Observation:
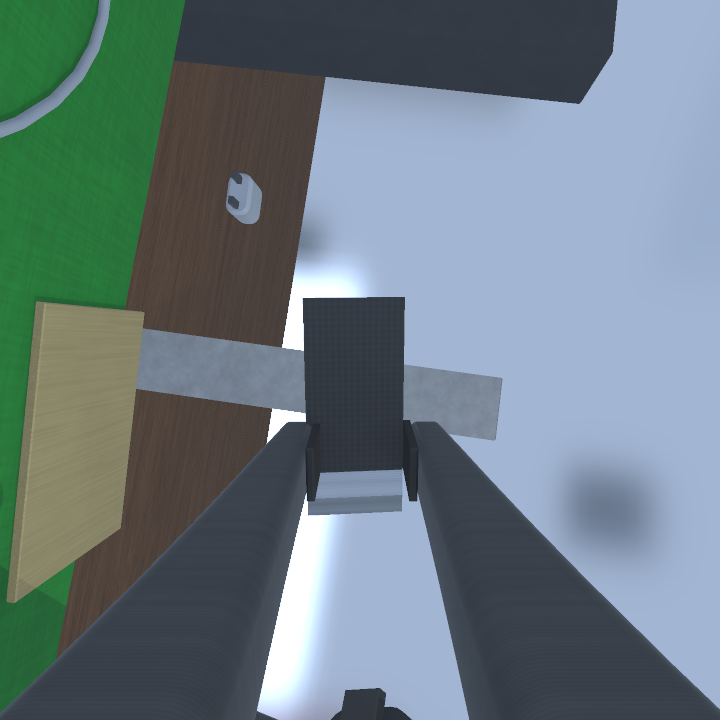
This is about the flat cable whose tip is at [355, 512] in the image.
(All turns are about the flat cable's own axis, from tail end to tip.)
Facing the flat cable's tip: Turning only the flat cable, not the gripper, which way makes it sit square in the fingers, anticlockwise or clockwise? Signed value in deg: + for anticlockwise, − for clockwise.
5
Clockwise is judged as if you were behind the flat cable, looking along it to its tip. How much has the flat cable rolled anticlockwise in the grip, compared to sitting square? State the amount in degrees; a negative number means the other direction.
5
